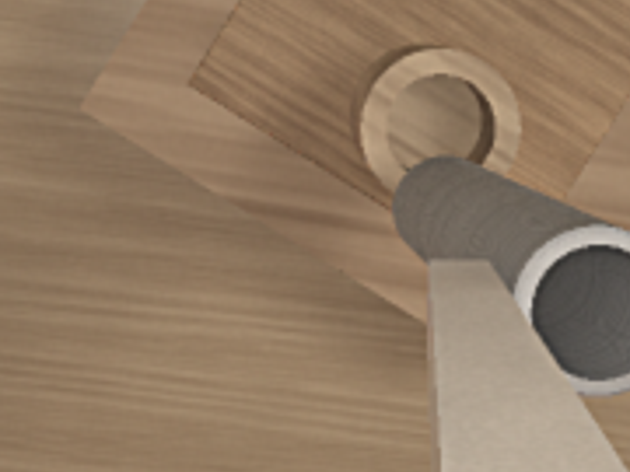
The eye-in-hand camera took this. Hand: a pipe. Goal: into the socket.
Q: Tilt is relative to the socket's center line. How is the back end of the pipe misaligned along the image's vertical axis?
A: Tilted up
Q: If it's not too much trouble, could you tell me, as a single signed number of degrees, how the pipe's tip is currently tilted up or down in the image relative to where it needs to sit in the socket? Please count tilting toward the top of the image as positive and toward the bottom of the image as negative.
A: -2°
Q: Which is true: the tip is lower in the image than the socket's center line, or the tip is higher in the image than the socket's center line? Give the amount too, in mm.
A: lower, 14 mm
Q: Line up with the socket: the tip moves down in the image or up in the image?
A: up
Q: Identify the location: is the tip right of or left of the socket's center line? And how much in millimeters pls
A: 0 mm
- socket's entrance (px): (440, 128)
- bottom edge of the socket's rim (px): (440, 183)
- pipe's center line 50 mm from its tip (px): (504, 248)
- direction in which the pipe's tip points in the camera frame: [-0.02, -0.02, 1.00]
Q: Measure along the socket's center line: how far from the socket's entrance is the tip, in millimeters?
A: Unclear from nearly end-on: probably 1 to 28 mm. A look from the side would help.
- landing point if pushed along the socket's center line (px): (439, 202)
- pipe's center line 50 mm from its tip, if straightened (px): (495, 260)
